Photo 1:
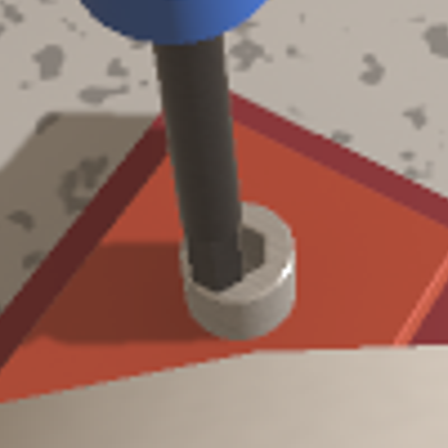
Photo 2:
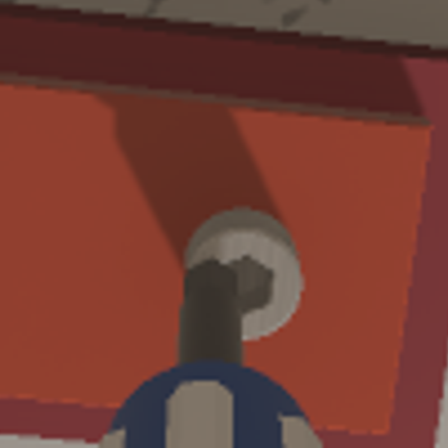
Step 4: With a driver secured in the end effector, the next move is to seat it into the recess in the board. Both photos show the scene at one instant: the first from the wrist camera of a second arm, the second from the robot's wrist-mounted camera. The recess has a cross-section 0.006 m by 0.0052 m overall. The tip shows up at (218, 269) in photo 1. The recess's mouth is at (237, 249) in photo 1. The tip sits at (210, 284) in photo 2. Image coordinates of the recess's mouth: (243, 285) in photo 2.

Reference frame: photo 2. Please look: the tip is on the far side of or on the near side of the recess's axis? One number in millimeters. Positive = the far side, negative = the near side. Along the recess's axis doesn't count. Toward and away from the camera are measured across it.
-1

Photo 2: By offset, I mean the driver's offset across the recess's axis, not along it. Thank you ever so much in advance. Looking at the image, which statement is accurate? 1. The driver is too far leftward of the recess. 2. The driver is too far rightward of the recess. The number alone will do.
1

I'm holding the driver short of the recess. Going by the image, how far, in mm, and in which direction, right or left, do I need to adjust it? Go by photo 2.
3 mm, right
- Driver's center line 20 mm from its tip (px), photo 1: (203, 156)
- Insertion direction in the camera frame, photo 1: [-0.01, 0.66, 0.75]
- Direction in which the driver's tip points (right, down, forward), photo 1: [0.00, 0.65, 0.76]
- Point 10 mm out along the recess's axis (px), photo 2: (247, 315)
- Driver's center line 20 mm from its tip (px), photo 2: (210, 349)
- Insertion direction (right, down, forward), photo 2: [0.02, -0.29, 0.96]
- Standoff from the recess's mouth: 1 mm
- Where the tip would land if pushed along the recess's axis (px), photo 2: (210, 281)
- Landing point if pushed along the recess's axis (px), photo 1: (218, 275)
